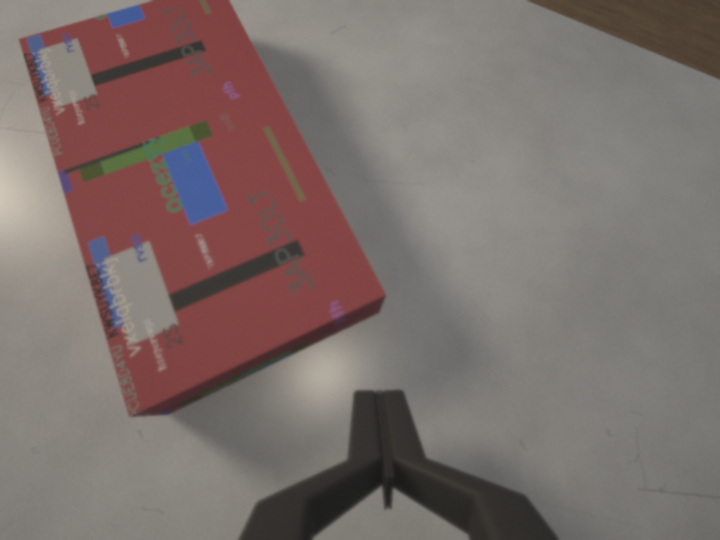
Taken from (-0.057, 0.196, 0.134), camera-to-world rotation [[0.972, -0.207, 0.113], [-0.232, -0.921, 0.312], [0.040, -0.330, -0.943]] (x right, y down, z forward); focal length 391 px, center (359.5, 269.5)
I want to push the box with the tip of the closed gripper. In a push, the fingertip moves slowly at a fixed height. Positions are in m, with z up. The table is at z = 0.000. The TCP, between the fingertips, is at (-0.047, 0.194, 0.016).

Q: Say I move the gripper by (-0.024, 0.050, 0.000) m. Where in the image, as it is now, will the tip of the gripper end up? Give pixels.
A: (266, 262)

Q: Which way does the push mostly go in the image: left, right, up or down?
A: up

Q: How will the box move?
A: It slides along with almost no turn.

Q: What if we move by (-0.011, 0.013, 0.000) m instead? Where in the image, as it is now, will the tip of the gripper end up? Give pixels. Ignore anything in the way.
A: (330, 369)
